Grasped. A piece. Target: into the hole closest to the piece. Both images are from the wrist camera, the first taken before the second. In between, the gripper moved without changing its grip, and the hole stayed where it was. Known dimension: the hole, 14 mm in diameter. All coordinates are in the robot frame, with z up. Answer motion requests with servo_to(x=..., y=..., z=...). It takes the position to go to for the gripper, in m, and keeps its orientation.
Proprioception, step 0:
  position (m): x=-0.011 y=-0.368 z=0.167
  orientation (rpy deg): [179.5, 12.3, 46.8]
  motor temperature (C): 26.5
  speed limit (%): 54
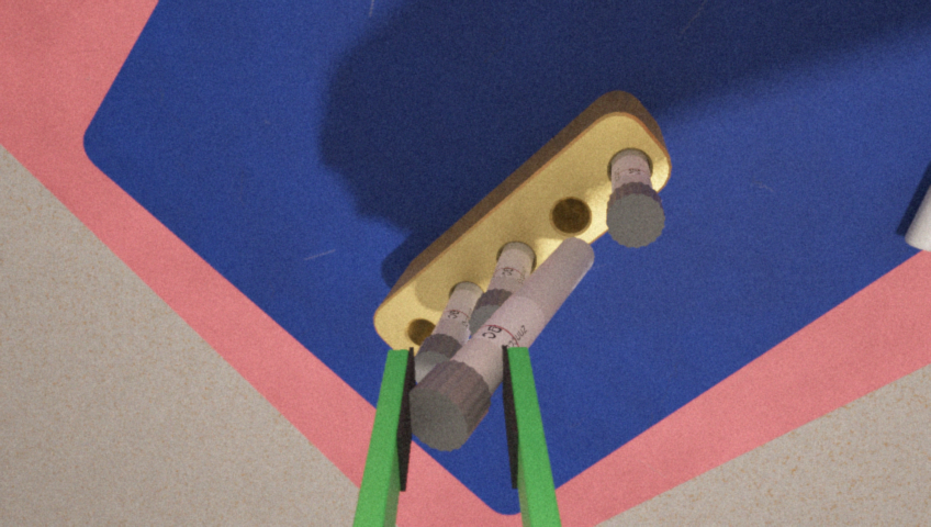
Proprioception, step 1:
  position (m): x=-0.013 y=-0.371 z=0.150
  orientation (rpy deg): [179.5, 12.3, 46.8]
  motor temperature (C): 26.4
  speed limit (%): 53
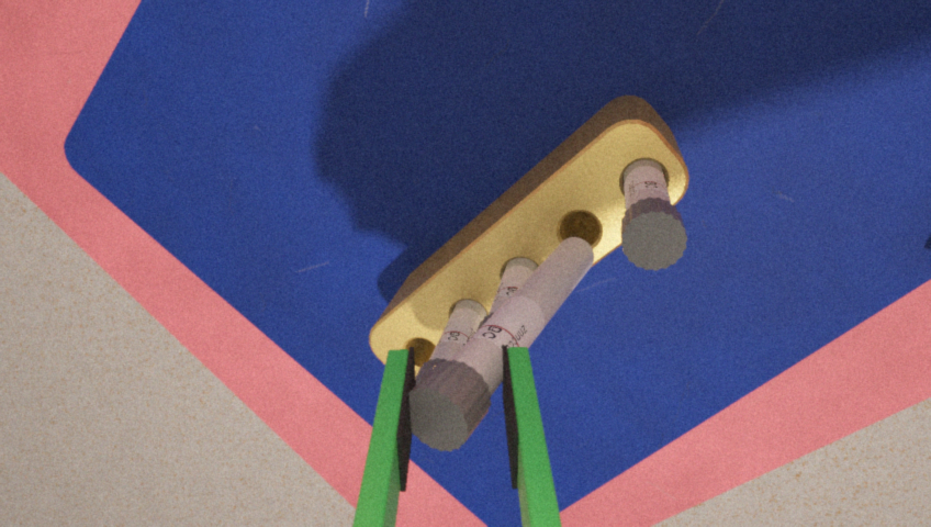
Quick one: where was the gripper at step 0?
x=-0.011 y=-0.368 z=0.167

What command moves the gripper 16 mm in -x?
servo_to(x=-0.029, y=-0.371, z=0.150)
